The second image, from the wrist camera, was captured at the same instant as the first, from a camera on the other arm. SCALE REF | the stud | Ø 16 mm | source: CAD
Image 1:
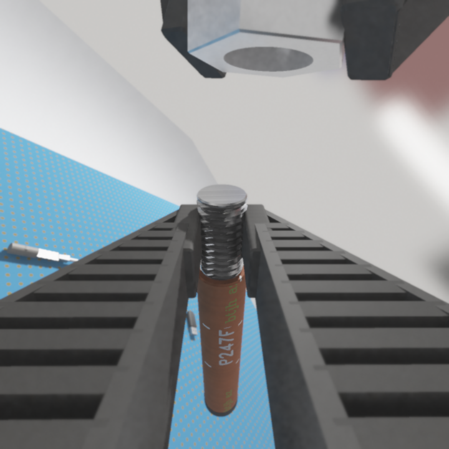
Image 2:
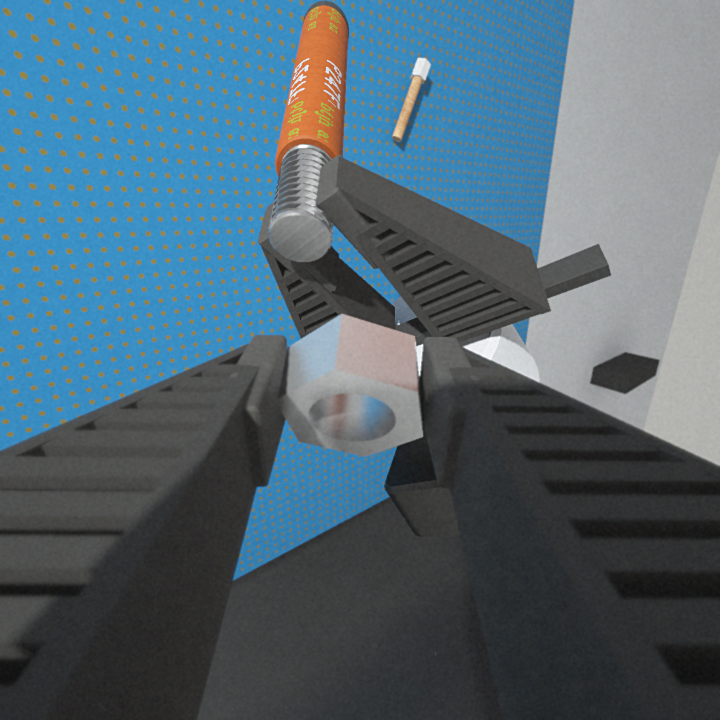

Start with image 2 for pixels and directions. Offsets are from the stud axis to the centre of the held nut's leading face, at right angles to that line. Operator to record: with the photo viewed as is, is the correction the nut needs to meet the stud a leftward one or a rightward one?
Leftward
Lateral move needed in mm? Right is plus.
-14.6 mm
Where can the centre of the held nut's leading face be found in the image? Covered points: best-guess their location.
[356, 364]
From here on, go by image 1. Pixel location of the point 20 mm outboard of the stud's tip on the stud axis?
[222, 122]
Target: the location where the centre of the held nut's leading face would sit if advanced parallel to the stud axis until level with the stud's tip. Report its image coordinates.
[254, 213]
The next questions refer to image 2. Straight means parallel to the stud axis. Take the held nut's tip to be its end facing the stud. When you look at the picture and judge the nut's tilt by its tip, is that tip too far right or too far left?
The tip is too far right.
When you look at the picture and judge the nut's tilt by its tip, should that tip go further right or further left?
The tip should go further left.
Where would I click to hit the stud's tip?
[300, 240]
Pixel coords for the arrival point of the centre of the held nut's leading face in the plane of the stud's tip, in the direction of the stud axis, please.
[357, 256]
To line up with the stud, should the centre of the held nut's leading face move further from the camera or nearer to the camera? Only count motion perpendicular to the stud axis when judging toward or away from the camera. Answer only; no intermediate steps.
nearer
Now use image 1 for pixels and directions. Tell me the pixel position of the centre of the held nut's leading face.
[267, 61]
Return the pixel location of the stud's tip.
[222, 193]
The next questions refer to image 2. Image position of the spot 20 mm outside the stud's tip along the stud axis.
[292, 303]
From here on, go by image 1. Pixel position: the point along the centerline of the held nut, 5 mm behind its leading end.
[270, 28]
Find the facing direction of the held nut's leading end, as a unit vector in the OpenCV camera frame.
[-0.06, 0.93, 0.37]
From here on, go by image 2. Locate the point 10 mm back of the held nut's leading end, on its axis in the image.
[353, 403]
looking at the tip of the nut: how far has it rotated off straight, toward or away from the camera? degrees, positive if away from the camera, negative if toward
+9°
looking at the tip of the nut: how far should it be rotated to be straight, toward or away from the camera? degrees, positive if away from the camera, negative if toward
-9°
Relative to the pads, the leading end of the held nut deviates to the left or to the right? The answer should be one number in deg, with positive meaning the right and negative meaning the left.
3
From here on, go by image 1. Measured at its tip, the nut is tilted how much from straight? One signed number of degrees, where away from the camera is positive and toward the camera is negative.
-10°
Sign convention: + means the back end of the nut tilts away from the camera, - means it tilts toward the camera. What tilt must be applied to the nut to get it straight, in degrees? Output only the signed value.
-10
